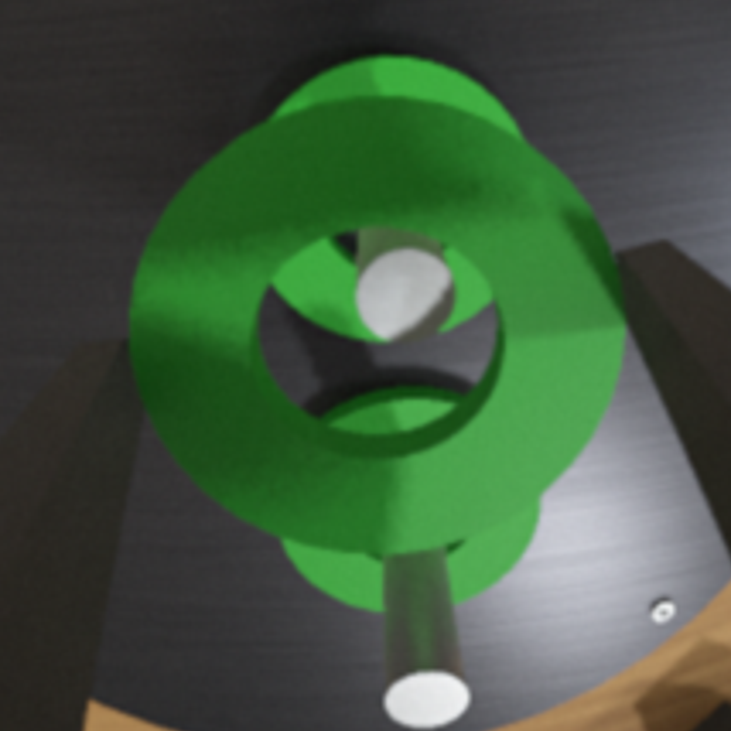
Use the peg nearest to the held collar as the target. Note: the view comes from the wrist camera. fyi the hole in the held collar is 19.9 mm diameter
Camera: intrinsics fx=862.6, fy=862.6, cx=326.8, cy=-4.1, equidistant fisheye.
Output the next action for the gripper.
It's lined up and straight, so push it straight on.
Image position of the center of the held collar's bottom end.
[377, 328]
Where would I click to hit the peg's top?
[406, 297]
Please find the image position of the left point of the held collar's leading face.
[147, 344]
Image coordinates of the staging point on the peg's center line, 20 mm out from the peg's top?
[421, 388]
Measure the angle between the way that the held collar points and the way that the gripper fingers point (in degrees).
15.2°
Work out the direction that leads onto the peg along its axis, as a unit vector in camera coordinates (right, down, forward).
[0.04, 0.04, 1.00]
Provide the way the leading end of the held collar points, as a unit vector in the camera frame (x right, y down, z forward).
[0.05, 0.04, 1.00]
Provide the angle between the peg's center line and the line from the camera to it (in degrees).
18.0°
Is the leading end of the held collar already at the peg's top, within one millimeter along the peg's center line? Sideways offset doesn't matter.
no
